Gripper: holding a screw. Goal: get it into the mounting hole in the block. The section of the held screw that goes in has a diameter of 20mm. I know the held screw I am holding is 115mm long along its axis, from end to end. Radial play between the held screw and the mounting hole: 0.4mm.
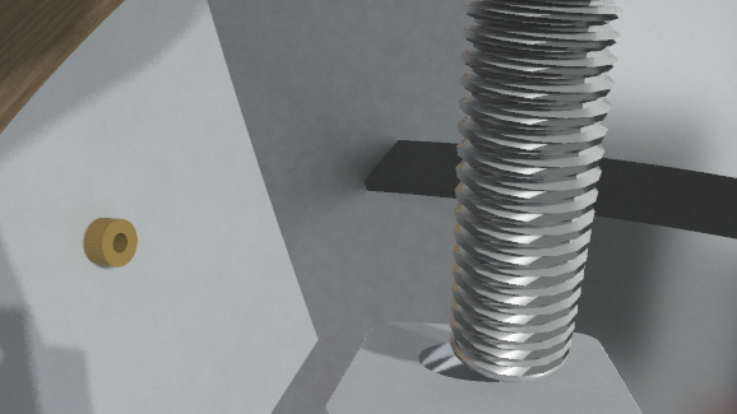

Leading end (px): (509, 344)
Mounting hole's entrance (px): (480, 359)
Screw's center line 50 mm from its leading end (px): (540, 28)
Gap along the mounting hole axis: 3.4 mm
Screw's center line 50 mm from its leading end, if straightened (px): (528, 30)
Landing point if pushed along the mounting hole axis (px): (508, 364)
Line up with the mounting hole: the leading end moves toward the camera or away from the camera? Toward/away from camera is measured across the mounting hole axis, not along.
Away
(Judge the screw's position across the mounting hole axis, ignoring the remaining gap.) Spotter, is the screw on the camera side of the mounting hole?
Yes
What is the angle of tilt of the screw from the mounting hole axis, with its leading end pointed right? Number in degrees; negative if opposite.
-1
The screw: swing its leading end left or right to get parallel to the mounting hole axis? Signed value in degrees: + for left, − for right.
-1
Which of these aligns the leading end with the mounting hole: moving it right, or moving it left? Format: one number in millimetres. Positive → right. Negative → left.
-4.5
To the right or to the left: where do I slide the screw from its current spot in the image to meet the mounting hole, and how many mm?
To the left, 4.5 mm
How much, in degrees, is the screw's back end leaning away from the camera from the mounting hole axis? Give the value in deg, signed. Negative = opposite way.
-21
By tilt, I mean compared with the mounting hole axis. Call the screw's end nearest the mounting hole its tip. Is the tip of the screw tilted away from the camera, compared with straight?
Yes
